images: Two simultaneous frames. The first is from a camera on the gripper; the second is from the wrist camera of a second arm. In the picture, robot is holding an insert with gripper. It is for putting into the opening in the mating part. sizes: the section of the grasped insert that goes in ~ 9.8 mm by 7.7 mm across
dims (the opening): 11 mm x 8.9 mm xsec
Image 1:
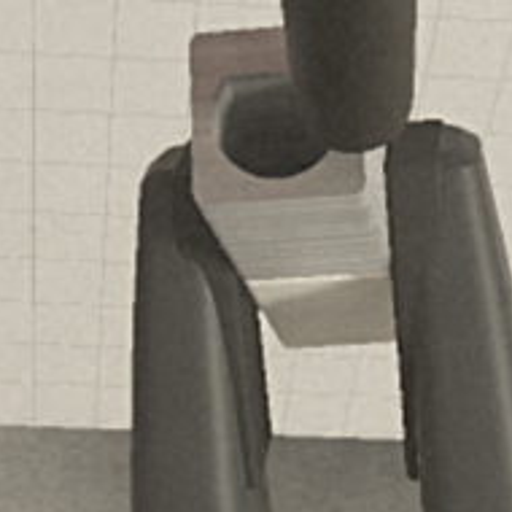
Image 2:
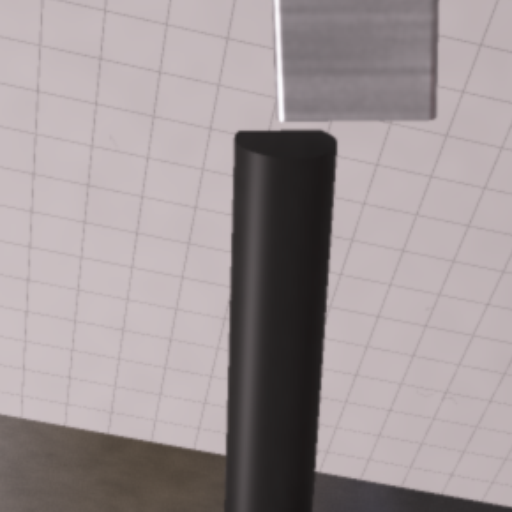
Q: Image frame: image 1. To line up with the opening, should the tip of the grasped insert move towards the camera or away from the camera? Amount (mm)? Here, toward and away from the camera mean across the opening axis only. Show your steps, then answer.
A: Image 1: tip at (353, 93), opening at (276, 113)
Image 2: tip at (286, 140), opening at (357, 96)
Let g be the gap along the axis, d the offset away from image 1's camera, and s the offset to the right in image 1
s ≈ 6.4 mm
In image 1 it looks -1.0 mm out along the axis: 0.34 g + 0.94 d - 0.05 s = -1.0
In image 2 it looks 3.9 mm out along the axis: 0.95 g - 0.28 d - 0.09 s = 3.9
Solving: g = 4.1 mm, d = -2.2 mm
=> 2.2 mm away

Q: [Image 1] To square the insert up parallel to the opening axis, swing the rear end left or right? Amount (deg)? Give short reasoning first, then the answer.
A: Tip at (353, 93)
10 mm back along its center line: (351, 47)
If it were straight, that would be at (340, 48)
The difference has a component of 10.6 px right
At about 13.4 px/mm, that's 10.6 / 13.4 = 0.8 mm
Its rear end leans asin(0.8 / 10) = 5° that way, so its tip points left
=> 5 degrees left

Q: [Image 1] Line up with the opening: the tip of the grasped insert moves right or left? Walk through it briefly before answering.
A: Tip at (353, 93), opening at (276, 113)
Gap along the axis ≈ 4.1 mm
Pushed straight in, it lands at (358, 110)
Its miss has a component of 78.3 px right
Scale that way ≈ 12.27 px/mm
Offset = 78.3 / 12.27 = 6.4 mm
=> Left

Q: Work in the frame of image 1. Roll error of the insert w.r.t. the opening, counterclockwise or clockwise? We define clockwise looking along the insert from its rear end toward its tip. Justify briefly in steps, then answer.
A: Across its tip, its midline runs from (294, 79) to (412, 107)
Matched to the opening, that would run from (293, 96) to (414, 90)
So it's rolled about 16° clockwise
=> Clockwise
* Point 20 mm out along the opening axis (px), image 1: (239, 22)
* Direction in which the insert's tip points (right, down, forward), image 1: [0.04, 0.01, 1.00]
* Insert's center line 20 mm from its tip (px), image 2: (277, 329)
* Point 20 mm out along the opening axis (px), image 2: (359, 292)
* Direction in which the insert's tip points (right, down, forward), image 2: [0.07, -0.84, -0.54]
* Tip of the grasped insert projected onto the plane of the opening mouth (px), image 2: (284, 97)

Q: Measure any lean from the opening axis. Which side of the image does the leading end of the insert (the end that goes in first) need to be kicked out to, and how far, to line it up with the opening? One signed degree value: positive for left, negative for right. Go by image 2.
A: 5°
